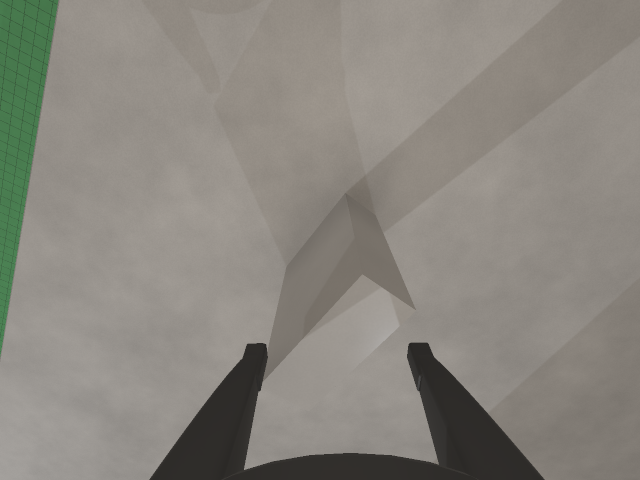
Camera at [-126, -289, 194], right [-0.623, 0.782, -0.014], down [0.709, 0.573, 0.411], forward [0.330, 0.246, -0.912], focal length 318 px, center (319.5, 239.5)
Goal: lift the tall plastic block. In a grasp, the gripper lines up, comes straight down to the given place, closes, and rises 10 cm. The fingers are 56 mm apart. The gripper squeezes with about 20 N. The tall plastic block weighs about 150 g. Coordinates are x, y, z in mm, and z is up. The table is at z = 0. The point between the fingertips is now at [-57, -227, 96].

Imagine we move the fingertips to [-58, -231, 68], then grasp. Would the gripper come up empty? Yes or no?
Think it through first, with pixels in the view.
Open fingertips: [271, 304] and [389, 303]
Their height above the table: 68 mm
Way in: clear.
The fingers overlap it by 32 mm from their tips.
Width at the pads: 39 mm
Once gripped, the pads press on it about 10° from head-on.
Weight: about 150 g
Center of mass: [330, 281], 2 mm horizontally from the middle of where it's gripped
The pads can hold that.
Answer: No

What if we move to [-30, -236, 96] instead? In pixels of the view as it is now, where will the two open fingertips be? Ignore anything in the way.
[213, 379] and [345, 378]

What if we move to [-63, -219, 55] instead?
[299, 294] and [407, 293]

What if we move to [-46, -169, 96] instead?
[358, 426] and [482, 426]

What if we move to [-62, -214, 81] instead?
[303, 335] and [429, 334]
